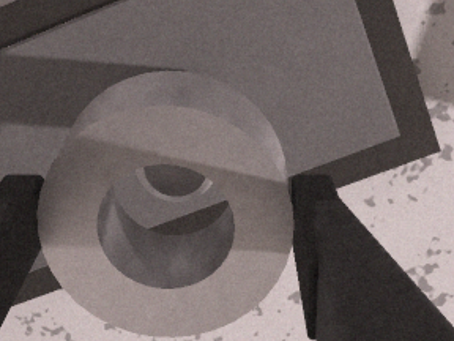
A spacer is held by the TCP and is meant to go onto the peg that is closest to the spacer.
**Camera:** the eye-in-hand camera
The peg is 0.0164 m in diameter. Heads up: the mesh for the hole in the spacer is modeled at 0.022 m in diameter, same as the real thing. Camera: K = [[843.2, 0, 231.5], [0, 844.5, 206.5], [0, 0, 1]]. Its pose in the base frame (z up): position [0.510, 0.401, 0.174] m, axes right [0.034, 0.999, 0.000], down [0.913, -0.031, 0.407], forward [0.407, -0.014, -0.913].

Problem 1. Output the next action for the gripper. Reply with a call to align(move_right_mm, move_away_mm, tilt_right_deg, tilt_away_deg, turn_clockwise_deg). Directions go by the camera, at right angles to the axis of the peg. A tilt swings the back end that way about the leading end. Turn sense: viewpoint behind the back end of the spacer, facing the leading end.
align(-0.1, 1.2, 0, 0, 0)
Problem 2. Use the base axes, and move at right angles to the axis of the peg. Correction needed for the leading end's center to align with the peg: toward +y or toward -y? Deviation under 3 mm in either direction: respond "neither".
neither
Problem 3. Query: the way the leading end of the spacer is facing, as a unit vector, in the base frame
[0.00, 0.00, -1.00]
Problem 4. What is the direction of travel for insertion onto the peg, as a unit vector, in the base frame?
[0.00, 0.00, -1.00]
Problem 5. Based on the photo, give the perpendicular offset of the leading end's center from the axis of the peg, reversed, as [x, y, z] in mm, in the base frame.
[1.2, -0.3, 0.0]
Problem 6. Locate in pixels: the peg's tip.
(175, 167)
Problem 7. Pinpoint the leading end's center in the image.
(173, 180)
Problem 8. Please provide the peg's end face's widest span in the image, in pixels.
64
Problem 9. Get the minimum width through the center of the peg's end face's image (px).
59
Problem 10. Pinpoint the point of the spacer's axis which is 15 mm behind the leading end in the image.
(167, 215)
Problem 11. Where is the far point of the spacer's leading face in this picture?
(157, 278)
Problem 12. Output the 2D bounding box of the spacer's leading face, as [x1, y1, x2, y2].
[61, 70, 286, 279]
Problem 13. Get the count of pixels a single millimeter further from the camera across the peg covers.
4.8
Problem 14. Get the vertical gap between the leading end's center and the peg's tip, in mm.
9.8
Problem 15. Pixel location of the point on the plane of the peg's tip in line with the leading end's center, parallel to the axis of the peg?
(176, 161)
